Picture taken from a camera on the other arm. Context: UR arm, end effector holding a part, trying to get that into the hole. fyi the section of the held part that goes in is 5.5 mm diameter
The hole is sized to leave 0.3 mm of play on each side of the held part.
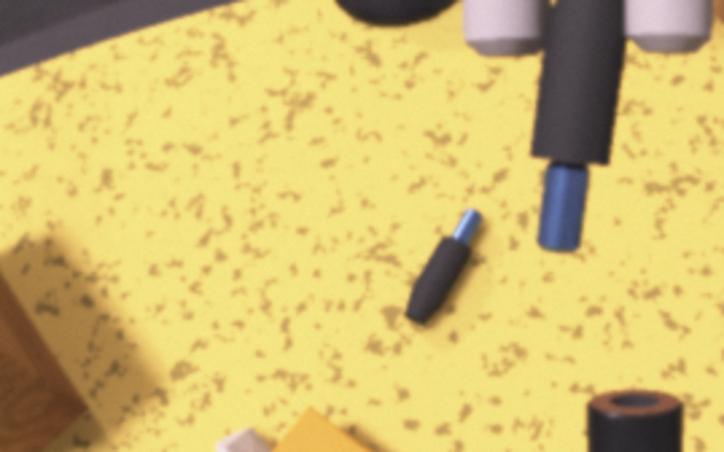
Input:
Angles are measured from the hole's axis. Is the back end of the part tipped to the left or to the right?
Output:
right
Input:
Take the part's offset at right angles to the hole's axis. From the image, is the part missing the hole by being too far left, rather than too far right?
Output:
Yes
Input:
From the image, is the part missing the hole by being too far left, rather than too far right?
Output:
Yes
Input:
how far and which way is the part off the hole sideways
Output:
9.1 mm left
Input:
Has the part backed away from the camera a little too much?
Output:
Yes
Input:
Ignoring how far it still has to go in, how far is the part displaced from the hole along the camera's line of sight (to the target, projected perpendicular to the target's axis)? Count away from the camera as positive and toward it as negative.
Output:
+2.5 mm
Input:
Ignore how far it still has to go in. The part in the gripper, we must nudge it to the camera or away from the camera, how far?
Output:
To the camera, 2.5 mm.
